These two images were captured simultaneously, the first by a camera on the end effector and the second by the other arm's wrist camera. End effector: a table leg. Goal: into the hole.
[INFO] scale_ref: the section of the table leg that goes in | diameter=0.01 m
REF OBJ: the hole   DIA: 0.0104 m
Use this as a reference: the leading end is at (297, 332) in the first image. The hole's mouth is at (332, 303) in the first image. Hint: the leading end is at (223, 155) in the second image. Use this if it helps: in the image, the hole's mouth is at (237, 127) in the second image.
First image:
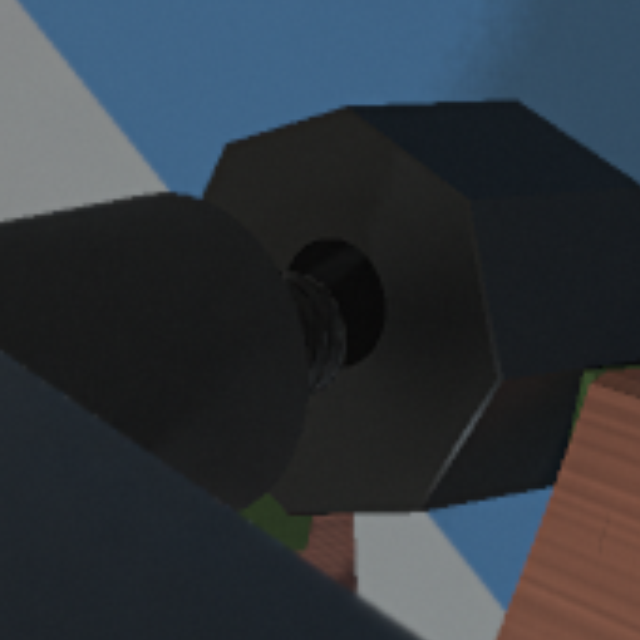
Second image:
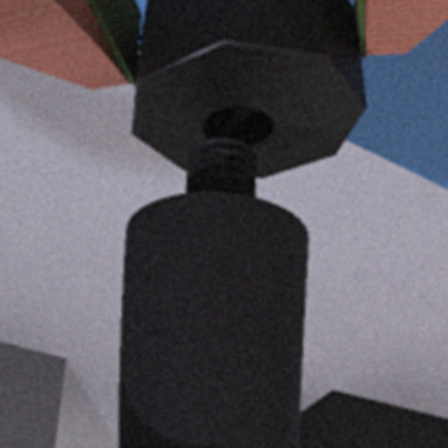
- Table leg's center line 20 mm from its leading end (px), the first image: (102, 368)
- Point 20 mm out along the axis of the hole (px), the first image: (136, 324)
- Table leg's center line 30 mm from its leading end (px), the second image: (210, 364)
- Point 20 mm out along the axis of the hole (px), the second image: (239, 253)
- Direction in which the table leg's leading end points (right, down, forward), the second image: [-0.01, -0.95, 0.30]
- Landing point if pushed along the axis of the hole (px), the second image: (223, 123)
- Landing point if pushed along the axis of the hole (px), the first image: (348, 326)
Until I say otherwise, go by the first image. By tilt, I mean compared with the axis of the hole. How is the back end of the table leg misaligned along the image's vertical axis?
Tilted down
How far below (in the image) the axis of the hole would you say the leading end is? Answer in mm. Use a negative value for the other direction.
2
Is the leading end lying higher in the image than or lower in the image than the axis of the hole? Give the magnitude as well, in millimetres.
Lower, 2 mm
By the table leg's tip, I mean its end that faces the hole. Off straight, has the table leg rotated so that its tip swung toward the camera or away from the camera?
Away from the camera
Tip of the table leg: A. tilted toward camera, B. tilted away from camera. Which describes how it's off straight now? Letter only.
B
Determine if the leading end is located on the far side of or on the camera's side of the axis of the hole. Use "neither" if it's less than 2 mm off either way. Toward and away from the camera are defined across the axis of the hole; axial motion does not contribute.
neither
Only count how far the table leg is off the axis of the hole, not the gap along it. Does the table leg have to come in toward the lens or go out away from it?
out
